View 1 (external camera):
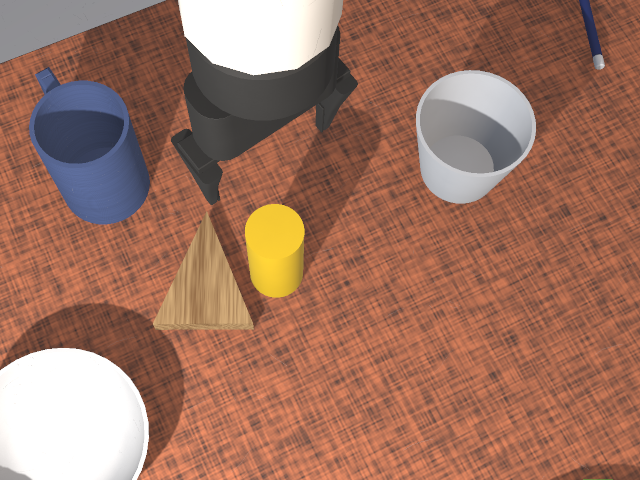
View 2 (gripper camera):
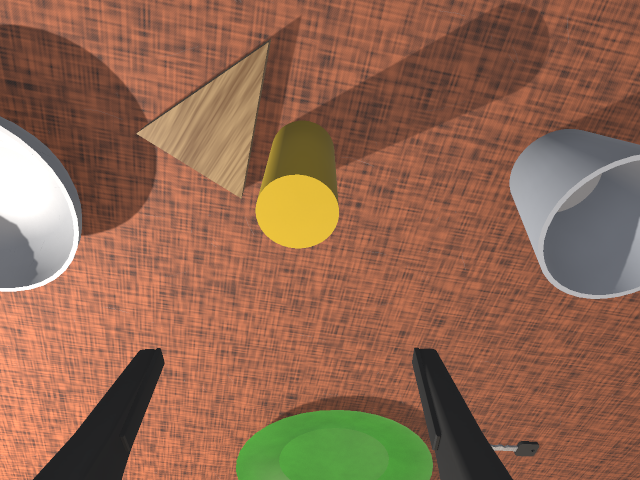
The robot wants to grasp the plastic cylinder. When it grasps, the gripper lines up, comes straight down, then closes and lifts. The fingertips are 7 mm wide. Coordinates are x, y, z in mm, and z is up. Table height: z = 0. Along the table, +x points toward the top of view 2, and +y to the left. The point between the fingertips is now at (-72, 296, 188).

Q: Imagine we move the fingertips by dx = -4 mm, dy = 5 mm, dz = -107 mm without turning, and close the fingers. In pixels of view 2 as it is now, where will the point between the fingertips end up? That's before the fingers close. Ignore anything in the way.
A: (290, 204)

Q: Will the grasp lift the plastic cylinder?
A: Yes.
